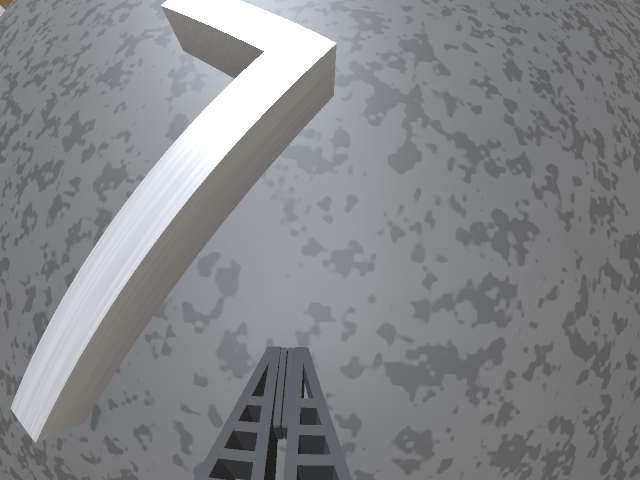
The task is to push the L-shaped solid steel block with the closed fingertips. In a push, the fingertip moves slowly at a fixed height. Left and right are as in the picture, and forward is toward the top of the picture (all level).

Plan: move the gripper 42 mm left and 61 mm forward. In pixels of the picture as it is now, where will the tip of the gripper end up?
(177, 173)

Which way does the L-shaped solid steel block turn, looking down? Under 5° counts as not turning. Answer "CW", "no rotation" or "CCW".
no rotation
